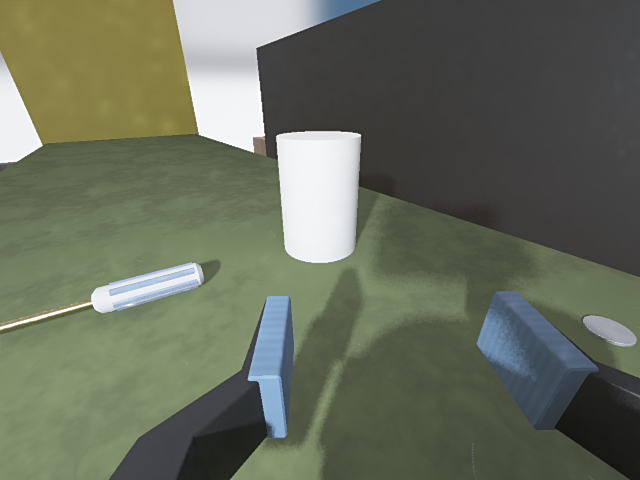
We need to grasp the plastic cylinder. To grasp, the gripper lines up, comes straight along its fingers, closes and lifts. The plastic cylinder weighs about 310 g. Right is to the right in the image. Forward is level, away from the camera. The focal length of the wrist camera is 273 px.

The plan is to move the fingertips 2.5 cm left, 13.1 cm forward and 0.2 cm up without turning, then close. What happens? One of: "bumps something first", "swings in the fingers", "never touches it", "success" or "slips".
slips

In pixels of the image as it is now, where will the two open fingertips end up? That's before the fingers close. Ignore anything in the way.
(275, 202) and (365, 201)

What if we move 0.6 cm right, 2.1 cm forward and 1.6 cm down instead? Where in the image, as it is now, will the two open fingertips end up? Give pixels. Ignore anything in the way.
(312, 316) and (465, 313)

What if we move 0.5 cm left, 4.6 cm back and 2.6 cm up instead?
(229, 403) and (629, 392)

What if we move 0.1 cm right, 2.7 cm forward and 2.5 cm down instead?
(302, 321) and (444, 318)
